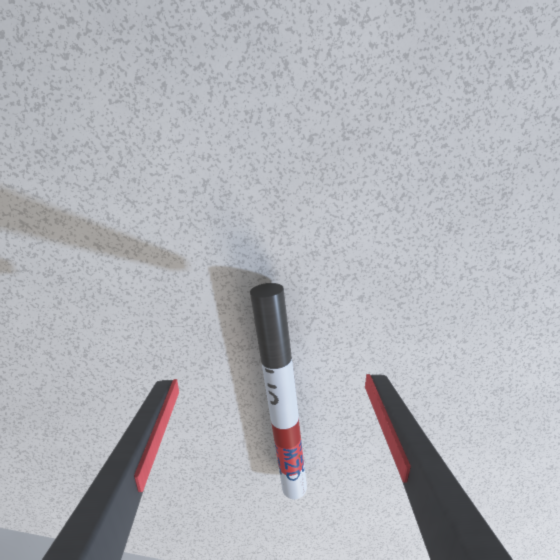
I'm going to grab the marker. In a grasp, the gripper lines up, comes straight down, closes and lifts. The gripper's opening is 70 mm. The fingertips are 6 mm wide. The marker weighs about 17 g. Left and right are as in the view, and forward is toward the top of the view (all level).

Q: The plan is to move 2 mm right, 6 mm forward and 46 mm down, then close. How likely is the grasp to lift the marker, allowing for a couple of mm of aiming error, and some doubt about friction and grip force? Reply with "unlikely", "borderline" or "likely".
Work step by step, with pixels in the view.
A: Open fingertips: [204, 312] and [343, 309]
Their height above the table: 4 mm
Way in: clear.
The fingers overlap it by 12 mm from their tips.
Width at the pads: 16 mm
Once gripped, the pads press on it about 5° from head-on.
Weight: about 17 g
Center of mass: [282, 402], 56 mm horizontally from the middle of where it's gripped
The pads can hold that.
Answer: likely
